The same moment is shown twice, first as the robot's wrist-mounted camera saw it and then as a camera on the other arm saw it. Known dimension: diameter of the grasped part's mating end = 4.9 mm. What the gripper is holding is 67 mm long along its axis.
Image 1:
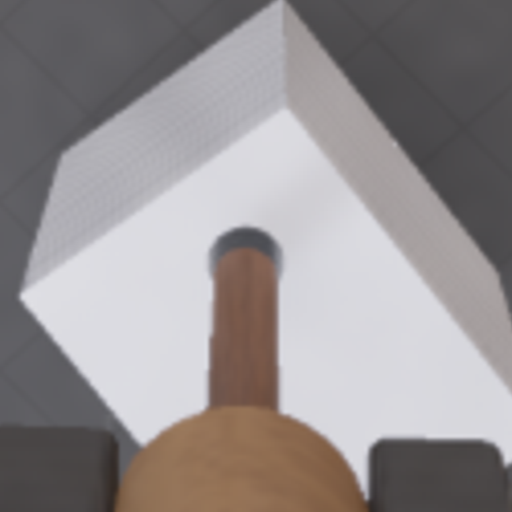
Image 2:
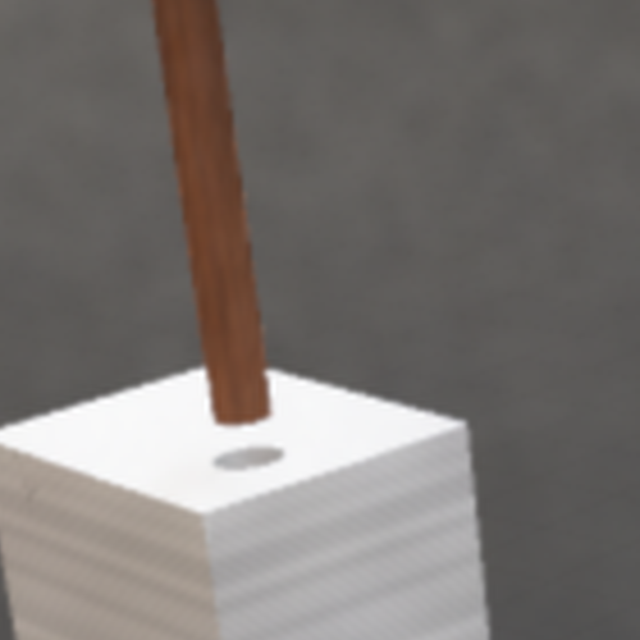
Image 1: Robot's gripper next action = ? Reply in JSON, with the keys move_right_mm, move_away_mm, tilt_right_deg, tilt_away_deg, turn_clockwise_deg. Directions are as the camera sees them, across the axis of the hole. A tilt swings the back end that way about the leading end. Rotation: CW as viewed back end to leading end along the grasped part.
{"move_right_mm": 0.0, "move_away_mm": 0.1, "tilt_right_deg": 0, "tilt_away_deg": 0, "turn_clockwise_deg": 0}
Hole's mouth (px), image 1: [245, 263]
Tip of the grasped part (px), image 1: [245, 278]
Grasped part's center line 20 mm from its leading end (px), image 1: [243, 386]
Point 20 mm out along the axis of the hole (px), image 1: [243, 366]
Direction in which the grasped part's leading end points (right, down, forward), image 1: [0.06, -0.21, 0.98]
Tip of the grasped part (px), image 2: [242, 417]
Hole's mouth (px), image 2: [248, 457]
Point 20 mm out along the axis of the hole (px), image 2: [215, 215]
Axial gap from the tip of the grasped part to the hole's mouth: 3.5 mm
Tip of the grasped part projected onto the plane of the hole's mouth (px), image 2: [248, 458]
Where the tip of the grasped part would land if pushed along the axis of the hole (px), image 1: [245, 262]
